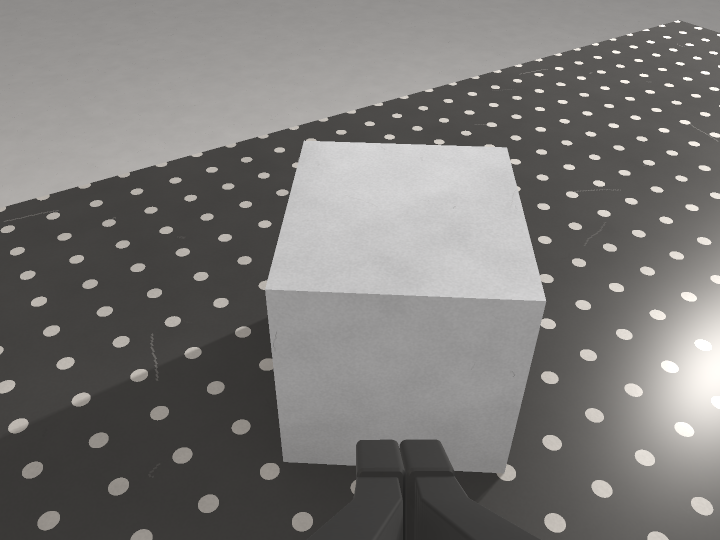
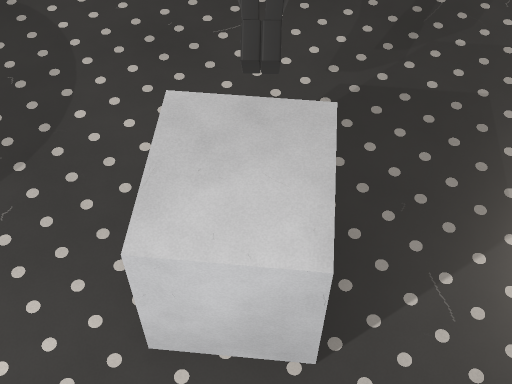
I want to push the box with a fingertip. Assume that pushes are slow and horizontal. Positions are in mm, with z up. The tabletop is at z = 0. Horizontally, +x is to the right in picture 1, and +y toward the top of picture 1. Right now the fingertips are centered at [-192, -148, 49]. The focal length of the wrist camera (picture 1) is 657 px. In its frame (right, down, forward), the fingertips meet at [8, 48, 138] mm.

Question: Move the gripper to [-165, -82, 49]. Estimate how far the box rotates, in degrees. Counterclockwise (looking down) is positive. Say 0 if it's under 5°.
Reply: 22
